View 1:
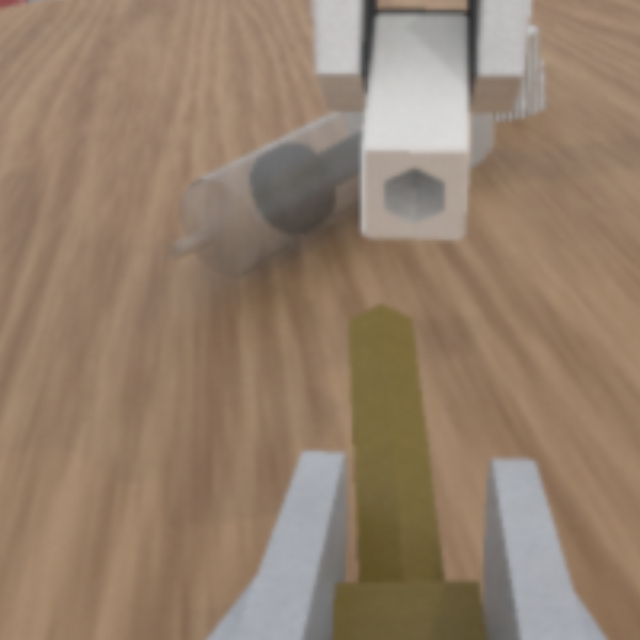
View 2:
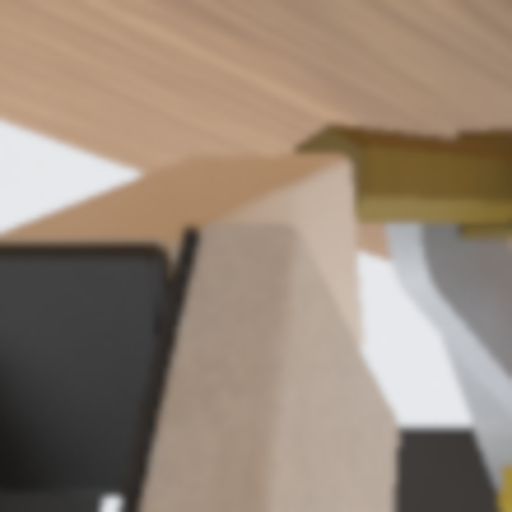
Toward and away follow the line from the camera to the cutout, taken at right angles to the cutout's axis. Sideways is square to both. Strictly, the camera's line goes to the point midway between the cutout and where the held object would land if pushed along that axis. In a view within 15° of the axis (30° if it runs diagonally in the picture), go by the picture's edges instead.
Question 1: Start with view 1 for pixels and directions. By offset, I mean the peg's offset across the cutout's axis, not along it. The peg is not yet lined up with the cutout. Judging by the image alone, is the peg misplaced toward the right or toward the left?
Toward the left
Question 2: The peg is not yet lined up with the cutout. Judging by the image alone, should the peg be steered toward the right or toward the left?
Toward the right
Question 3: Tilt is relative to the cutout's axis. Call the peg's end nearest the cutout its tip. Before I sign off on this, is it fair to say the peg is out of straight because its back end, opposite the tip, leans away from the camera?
No
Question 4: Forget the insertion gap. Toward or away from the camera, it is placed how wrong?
Too far away from the camera
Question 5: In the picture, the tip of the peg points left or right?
left
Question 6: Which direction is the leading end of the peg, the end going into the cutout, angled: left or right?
left
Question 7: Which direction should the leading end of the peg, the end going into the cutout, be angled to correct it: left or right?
right
